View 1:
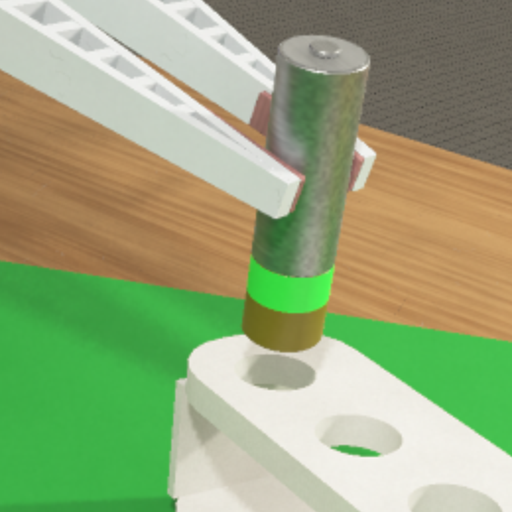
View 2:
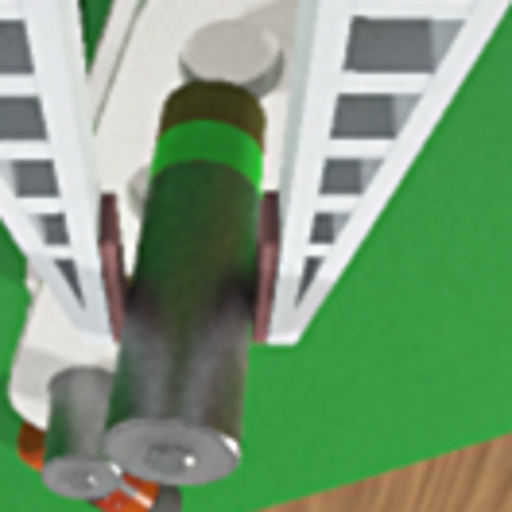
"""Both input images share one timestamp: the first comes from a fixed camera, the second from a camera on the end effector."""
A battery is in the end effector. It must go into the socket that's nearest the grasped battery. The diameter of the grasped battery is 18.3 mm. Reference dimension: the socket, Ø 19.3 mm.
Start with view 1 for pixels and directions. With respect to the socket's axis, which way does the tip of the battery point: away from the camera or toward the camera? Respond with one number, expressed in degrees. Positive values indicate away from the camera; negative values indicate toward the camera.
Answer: 9

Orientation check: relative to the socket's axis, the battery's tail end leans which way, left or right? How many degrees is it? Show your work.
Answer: Tip at (281, 330)
50 mm back along its center line: (313, 123)
If it were straight, that would be at (307, 109)
The difference has a component of 7.1 px right
At about 4.88 px/mm, that's 7.1 / 4.88 = 1.5 mm
Its tail end leans asin(1.5 / 50) = 2° that way, so its tip points left
Answer: Right, 2°

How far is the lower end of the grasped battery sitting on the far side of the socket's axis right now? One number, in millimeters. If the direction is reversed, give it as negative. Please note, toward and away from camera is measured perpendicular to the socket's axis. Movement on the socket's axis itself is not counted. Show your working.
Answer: View 1: tip at (281, 330), socket at (275, 371)
View 2: tip at (213, 117), socket at (230, 64)
Let g be the gap along the axis, d the offset away from view 1's camera, and s the offset to the right in view 1
s ≈ 0.4 mm
In view 1 it looks 9.3 mm out along the axis: 0.9 g + 0.43 d = 9.3
In view 2 it looks -3.5 mm across the axis (right is positive): 0.86 d + 0.5 s = -3.5
Solving: g = 12.4 mm, d = -4.3 mm
Answer: -4.3

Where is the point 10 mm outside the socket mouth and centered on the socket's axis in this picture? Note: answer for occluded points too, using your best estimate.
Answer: (279, 332)

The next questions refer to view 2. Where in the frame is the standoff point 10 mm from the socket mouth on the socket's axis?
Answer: (233, 97)

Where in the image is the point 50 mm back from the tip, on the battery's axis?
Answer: (182, 361)

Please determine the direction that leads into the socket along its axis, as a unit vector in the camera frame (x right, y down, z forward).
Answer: [0.00, -0.71, 0.71]

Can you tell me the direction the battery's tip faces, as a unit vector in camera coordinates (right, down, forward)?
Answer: [0.10, -0.78, 0.62]

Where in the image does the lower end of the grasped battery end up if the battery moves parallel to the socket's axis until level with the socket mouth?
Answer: (212, 77)

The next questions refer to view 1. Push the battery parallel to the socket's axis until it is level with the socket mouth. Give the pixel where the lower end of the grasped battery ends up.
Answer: (275, 380)

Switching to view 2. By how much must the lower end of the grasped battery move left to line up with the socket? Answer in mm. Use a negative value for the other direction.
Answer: -3.5

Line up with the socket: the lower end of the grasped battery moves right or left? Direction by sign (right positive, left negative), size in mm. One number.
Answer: 3.5
